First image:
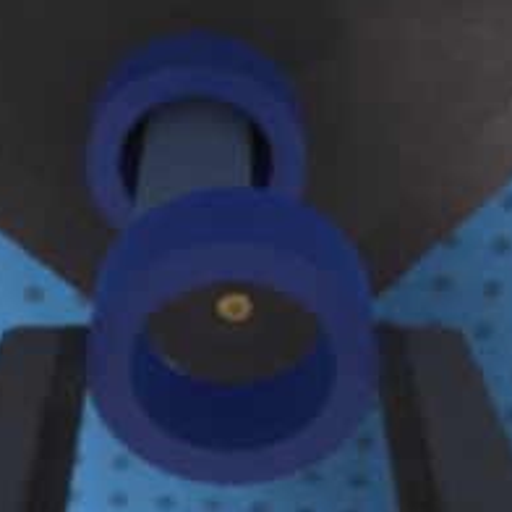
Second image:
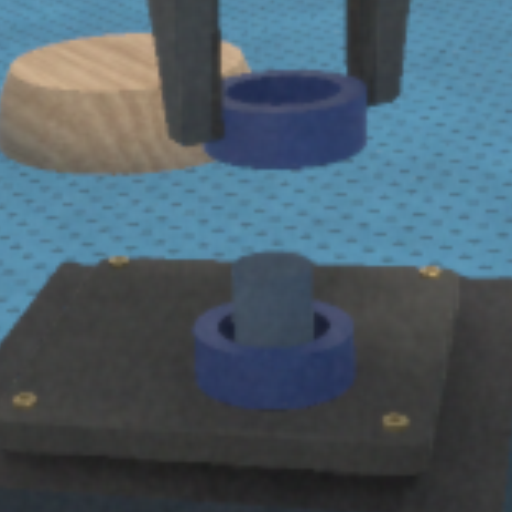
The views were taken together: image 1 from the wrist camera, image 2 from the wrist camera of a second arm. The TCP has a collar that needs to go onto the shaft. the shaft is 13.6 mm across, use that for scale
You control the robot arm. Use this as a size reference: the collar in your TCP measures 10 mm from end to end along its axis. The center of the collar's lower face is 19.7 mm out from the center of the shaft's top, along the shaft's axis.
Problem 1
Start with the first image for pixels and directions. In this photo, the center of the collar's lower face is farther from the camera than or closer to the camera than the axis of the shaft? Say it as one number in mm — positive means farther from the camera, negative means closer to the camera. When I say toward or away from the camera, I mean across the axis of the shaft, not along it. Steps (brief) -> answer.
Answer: The first image: leading end at [232, 304], shaft at [193, 214]
The second image: leading end at [284, 145], shaft at [271, 264]
Let g be the gap along the axis, d the offset away from the first image's camera, and s the offset to the right in the first image
s ≈ 4.4 mm
In the first image it looks 8.6 mm out along the axis: 0.53 g + 0.84 d - 0.02 s = 8.6
In the second image it looks 19.9 mm out along the axis: 0.94 g - 0.29 d + 0.18 s = 19.9
Solving: g = 19.7 mm, d = -2.1 mm
Answer: -2.1
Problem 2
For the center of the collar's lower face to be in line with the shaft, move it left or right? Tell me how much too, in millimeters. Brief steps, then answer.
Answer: Leading end at [232, 304], shaft at [193, 214]
Gap along the axis ≈ 19.7 mm
Pushed straight on, it lands at [232, 199]
Its miss has a component of 38.5 px right
Scale that way ≈ 8.65 px/mm
Offset = 38.5 / 8.65 = 4.5 mm
Answer: Left, 4.5 mm
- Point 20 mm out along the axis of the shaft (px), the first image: [187, 323]
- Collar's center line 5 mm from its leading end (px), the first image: [232, 336]
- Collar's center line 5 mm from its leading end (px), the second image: [283, 117]
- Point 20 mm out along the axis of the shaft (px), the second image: [268, 151]
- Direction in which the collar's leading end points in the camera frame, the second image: [0.07, 0.94, 0.32]
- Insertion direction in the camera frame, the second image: [0.07, 0.94, 0.32]
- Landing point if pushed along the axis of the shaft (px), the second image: [287, 256]
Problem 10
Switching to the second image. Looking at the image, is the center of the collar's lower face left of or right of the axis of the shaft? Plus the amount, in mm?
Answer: Right, 2.6 mm
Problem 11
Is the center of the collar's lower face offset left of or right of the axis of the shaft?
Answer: Right
